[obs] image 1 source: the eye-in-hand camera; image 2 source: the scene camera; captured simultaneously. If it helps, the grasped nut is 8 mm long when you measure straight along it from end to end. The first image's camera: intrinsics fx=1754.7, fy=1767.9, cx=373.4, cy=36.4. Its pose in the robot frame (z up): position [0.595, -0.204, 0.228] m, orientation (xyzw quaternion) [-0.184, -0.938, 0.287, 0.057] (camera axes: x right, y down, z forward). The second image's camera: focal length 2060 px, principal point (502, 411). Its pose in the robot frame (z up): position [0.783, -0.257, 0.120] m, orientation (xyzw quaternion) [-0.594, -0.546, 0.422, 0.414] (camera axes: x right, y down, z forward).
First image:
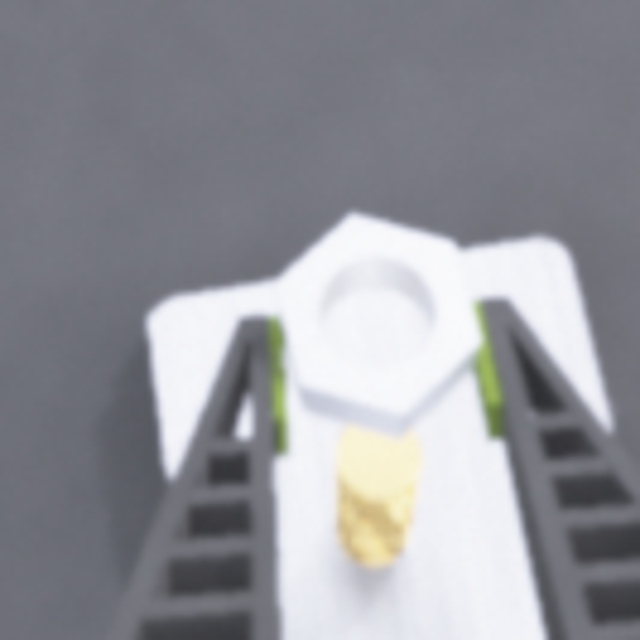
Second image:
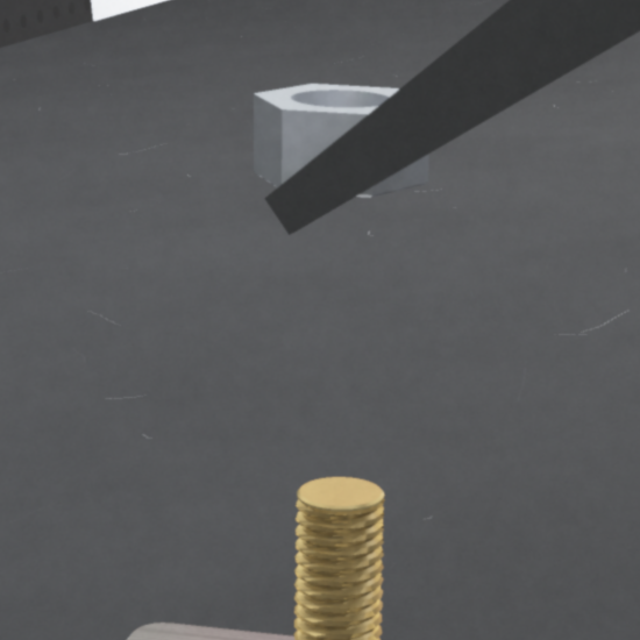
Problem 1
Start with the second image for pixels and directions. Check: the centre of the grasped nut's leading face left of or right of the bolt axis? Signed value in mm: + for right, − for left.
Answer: -0.6
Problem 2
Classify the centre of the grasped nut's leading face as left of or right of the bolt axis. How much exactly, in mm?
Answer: 0.6 mm left
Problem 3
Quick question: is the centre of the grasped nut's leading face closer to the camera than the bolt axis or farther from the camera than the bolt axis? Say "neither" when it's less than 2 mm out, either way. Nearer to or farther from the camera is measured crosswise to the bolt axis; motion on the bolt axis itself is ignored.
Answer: neither
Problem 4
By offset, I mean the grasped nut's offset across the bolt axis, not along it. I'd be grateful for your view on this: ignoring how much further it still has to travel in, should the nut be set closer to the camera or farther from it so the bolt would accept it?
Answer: farther
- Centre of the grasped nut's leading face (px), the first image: (375, 344)
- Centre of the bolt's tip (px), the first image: (378, 453)
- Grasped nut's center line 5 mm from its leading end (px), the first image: (376, 325)
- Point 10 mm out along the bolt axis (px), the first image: (380, 426)
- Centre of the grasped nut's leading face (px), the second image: (340, 179)
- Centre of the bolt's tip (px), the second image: (340, 491)
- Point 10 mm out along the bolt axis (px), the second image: (342, 405)
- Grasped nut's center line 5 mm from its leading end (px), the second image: (341, 132)
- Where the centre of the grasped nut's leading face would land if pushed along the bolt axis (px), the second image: (335, 493)
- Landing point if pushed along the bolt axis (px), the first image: (369, 451)
